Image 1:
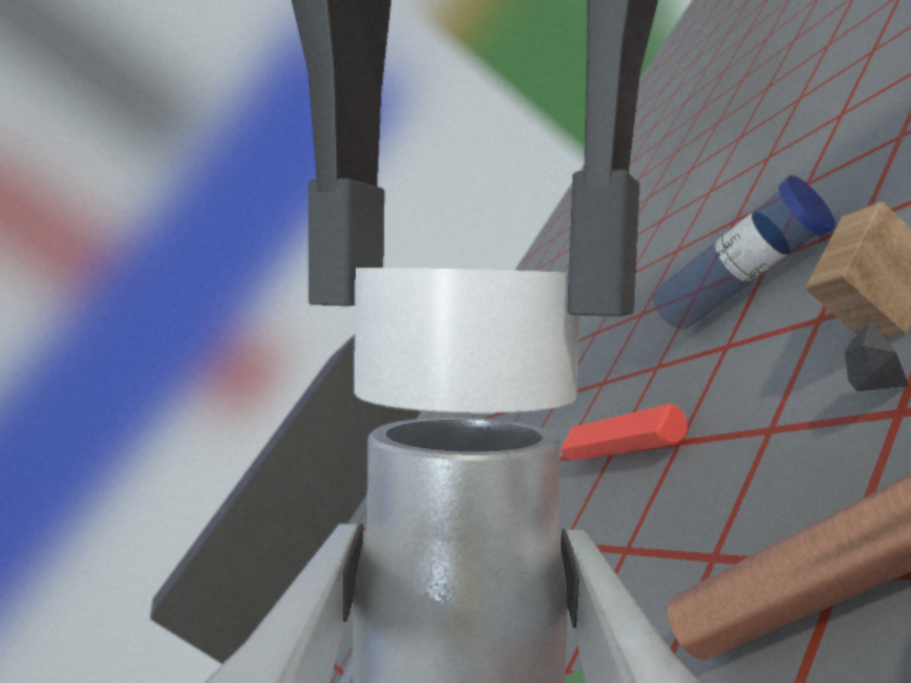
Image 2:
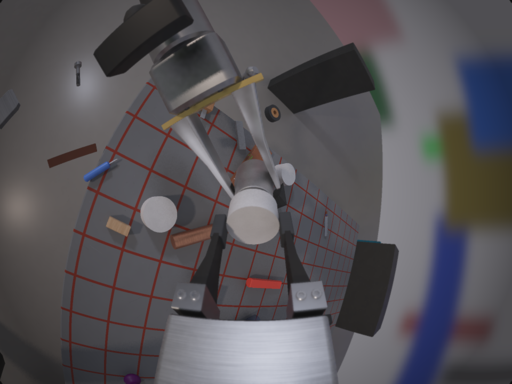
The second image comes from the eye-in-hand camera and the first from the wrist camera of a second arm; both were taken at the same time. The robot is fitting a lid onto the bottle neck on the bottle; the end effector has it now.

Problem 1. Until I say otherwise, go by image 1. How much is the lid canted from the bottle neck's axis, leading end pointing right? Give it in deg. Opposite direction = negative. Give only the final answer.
0
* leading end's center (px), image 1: (465, 394)
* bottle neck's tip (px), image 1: (464, 434)
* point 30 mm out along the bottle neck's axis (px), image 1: (467, 286)
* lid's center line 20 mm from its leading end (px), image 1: (467, 295)
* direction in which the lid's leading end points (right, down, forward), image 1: [-0.02, 1.00, 0.10]
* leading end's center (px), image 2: (253, 208)
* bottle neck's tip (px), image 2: (253, 203)
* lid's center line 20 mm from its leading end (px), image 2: (252, 223)
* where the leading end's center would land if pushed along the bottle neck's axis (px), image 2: (253, 203)
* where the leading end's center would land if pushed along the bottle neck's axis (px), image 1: (464, 434)
